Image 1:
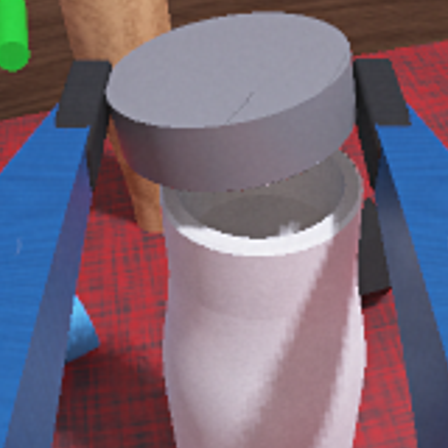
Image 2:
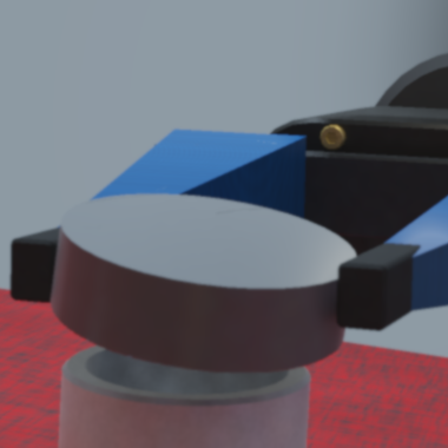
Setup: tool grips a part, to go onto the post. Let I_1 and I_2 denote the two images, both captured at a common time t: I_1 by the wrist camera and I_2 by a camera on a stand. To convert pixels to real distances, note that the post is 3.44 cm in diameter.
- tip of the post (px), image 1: (260, 181)
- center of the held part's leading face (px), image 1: (237, 122)
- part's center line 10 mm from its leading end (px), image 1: (227, 69)
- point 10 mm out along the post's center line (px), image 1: (259, 132)
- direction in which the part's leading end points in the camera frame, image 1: [0.18, 0.85, 0.49]
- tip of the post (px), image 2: (187, 366)
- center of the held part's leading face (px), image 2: (199, 317)
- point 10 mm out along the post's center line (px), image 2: (191, 296)
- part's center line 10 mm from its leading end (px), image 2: (209, 247)
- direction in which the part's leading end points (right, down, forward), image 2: [-0.17, 0.97, 0.20]
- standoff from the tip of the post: 8.5 mm
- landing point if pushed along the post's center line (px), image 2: (195, 378)
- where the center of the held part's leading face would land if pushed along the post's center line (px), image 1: (239, 163)
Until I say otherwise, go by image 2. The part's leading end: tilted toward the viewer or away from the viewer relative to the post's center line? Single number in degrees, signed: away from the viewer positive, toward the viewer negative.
6
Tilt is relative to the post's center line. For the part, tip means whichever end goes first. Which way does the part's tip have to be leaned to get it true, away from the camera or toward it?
Toward
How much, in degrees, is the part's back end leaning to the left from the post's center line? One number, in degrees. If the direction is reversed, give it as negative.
-5
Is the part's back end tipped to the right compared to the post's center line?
yes
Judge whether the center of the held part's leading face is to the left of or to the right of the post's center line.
right
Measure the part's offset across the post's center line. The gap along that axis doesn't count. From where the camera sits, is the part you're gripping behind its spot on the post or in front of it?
In front
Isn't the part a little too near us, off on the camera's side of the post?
Yes
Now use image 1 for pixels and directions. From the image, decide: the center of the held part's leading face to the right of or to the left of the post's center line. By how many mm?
left, 3.5 mm
